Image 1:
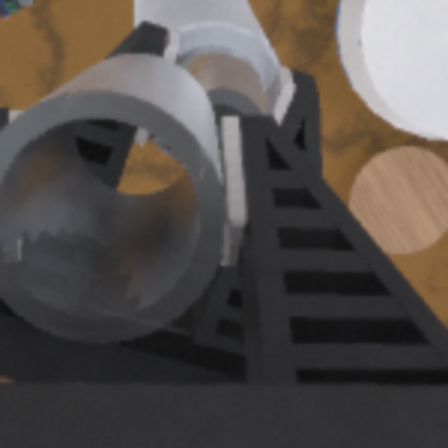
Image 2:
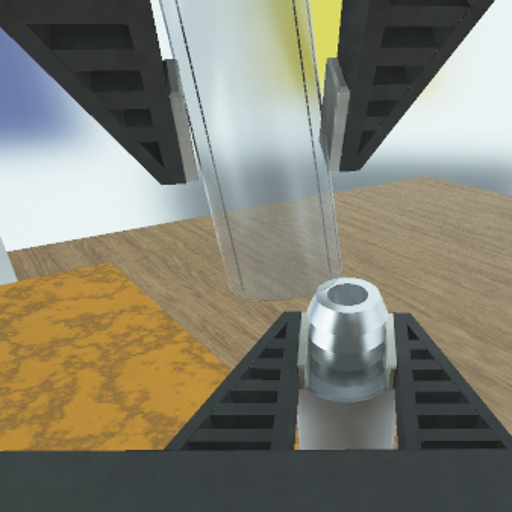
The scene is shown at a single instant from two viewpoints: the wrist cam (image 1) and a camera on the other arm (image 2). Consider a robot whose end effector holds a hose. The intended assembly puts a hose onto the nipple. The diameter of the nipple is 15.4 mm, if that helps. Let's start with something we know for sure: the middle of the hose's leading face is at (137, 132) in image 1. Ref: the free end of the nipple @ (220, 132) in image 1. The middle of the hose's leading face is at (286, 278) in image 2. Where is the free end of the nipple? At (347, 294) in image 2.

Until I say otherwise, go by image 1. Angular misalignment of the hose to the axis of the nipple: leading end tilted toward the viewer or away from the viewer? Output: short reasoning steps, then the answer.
If it were straight, the hose would be seen about 18° from end-on
It's seen about 8° from end-on
Its rear end leans 18 - 8 = 10° toward the viewer, so its leading end points away from the viewer
Answer: Away
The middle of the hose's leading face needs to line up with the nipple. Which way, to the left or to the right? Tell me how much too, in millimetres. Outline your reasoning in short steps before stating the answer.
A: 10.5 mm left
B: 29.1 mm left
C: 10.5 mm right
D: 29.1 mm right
Leading end at (137, 132), nipple at (220, 132)
Gap along the axis ≈ 4.4 mm
Pushed straight on, it lands at (137, 122)
Its miss has a component of 80.8 px to the left
Scale that way ≈ 7.67 px/mm
Offset = 80.8 / 7.67 = 10.5 mm
Answer: C
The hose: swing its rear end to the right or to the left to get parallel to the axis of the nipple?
Right
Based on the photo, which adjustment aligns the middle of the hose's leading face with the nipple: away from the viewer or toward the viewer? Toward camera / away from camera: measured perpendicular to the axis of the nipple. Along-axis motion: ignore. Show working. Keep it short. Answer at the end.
Image 1: leading end at (137, 132), nipple at (220, 132)
Image 2: leading end at (286, 278), nipple at (347, 294)
Let g be the gap along the axis, d the offset away from image 1's camera, and s the offset to the right in image 1
s ≈ -10.5 mm
In image 1 it looks -2.6 mm out along the axis: 0.32 g + 0.94 d + 0.12 s = -2.6
In image 2 it looks 2.7 mm out along the axis: 0.84 g - 0.48 d + 0.24 s = 2.7
Solving: g = 4.5 mm, d = -3.0 mm
Answer: Away
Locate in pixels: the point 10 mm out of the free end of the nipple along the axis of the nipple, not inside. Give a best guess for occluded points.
(226, 158)
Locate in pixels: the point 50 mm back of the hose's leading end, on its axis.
(99, 215)
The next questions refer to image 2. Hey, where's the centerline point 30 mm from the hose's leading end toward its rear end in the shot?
(251, 86)
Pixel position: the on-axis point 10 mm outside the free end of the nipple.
(348, 245)
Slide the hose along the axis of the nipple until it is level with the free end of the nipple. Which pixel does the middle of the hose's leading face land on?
(288, 299)
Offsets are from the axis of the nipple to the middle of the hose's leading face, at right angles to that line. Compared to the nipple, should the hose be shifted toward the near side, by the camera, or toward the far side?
Toward the far side, 1.3 mm.
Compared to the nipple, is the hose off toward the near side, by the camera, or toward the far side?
Toward the near side, 1.3 mm.
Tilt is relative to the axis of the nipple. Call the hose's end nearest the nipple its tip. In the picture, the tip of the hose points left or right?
right
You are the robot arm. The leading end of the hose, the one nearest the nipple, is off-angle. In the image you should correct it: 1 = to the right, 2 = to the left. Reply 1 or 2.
2
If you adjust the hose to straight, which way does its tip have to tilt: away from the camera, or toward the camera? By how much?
Away from the camera, 9 degrees
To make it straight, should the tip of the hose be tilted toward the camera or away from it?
The tip should be tilted 9° away from the camera.
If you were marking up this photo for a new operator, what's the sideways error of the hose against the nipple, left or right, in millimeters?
Left, 10.9 mm
